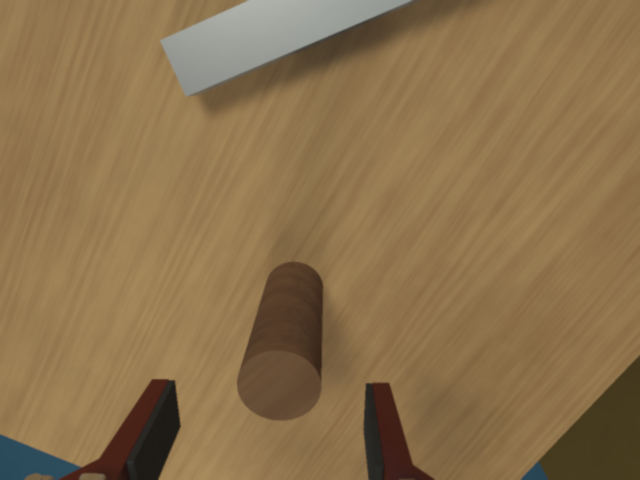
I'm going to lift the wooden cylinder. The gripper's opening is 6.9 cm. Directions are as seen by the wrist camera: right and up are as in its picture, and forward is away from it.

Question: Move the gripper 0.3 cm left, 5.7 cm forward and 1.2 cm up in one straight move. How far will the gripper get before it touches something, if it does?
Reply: All the way

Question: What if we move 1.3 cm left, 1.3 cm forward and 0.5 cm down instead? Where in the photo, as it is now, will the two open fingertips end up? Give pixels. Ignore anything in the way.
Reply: (155, 402) and (327, 405)

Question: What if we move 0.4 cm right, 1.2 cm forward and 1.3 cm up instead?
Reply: (198, 358) and (371, 361)

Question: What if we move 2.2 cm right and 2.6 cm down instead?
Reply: (236, 474) and (422, 477)

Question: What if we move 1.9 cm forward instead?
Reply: (193, 386) and (359, 389)

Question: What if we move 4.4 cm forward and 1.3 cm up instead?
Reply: (208, 341) and (354, 344)

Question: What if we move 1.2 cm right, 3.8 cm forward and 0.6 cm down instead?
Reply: (231, 386) and (382, 388)

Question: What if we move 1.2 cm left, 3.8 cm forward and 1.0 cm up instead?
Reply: (179, 350) and (330, 352)
